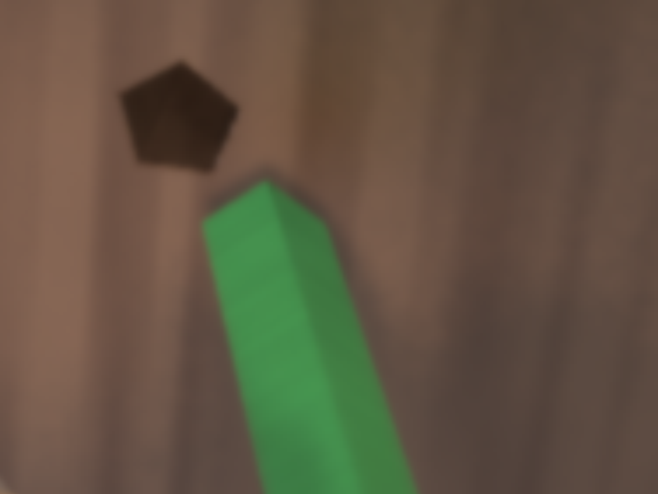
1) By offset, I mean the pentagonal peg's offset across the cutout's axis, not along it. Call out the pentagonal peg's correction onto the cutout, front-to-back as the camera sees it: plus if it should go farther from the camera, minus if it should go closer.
-1.4 mm
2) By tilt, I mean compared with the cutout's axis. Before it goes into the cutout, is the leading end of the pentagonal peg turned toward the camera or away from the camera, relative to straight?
away
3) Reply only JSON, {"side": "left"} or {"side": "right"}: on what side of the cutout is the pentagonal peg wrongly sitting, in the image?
{"side": "right"}
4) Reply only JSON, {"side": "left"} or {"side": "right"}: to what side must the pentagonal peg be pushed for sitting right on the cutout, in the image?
{"side": "left"}
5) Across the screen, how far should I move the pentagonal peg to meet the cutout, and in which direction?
8.3 mm to the left
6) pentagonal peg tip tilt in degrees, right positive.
-12
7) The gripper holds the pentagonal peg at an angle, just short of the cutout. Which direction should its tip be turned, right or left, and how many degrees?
Right, 12 degrees
